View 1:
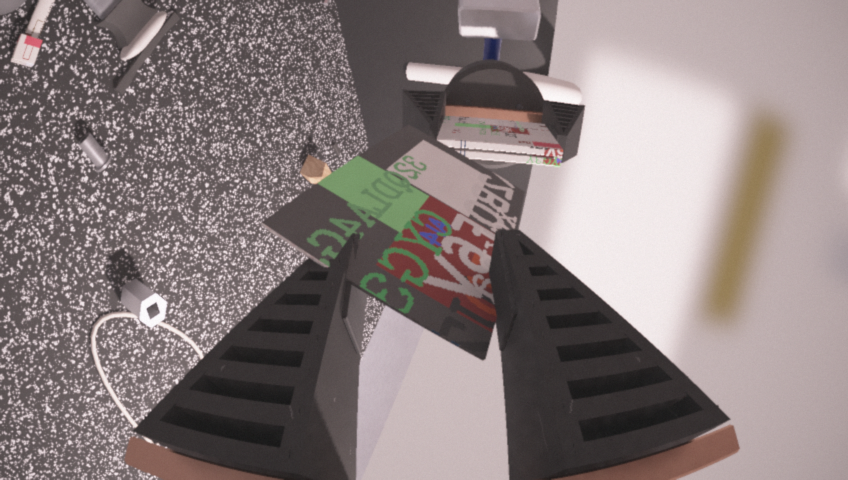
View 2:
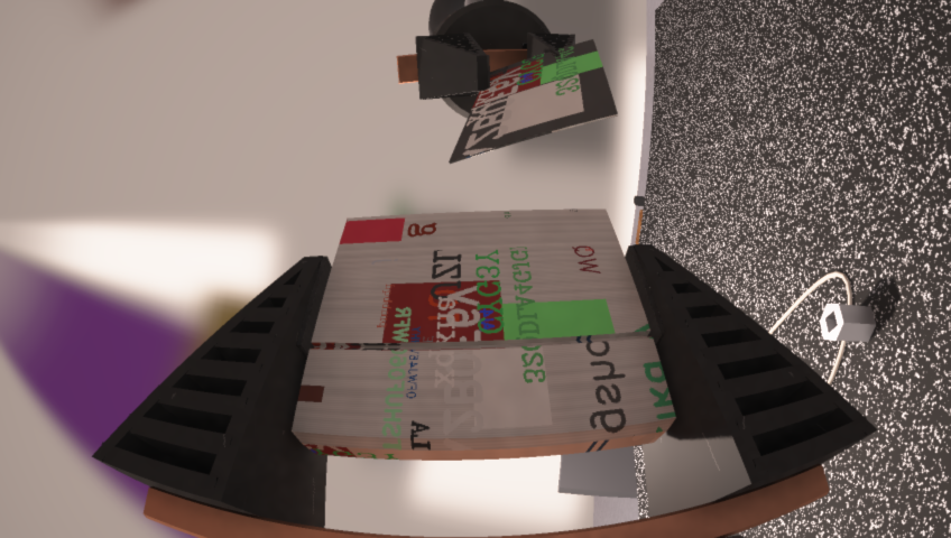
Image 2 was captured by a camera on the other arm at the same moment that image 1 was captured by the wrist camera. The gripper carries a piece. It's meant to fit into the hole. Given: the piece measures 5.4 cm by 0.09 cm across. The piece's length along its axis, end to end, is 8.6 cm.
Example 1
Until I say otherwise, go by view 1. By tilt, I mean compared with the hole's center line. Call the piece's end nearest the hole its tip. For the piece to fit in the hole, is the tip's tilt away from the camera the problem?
Yes

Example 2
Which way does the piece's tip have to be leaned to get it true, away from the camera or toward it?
Toward

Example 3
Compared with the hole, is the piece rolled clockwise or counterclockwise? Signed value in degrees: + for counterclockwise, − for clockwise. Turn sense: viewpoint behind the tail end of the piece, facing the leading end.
-24

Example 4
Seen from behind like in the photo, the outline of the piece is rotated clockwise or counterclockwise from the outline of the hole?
clockwise

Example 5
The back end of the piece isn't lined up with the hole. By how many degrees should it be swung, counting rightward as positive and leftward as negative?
+11°

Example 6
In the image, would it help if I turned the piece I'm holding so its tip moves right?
No

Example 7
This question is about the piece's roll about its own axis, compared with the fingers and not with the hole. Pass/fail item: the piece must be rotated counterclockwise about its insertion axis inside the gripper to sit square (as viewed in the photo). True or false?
True

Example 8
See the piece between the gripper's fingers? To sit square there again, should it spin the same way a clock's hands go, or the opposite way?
It should spin the opposite way to a clock's hands, by 26°.

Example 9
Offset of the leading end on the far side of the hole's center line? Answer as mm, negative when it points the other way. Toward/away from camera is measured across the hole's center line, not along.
-8.8

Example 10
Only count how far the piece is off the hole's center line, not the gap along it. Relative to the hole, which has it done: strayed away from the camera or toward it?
toward

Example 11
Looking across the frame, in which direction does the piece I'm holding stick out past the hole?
To the left.

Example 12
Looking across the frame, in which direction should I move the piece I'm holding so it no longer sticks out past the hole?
To the right.
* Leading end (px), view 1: (466,157)
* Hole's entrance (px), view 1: (500,152)
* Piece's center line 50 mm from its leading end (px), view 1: (426,212)
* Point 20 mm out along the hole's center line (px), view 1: (502,166)
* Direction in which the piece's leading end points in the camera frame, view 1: [0.33, -0.50, 0.80]
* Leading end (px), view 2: (528,138)
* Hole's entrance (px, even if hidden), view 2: (477,225)
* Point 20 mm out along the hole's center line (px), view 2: (475,178)
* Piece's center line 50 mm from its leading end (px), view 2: (536,80)
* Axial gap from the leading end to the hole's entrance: 30.7 mm
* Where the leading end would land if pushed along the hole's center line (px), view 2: (545,201)
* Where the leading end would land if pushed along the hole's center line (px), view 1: (468,136)

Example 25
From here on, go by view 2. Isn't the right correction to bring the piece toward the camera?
No

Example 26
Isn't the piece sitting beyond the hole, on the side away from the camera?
No
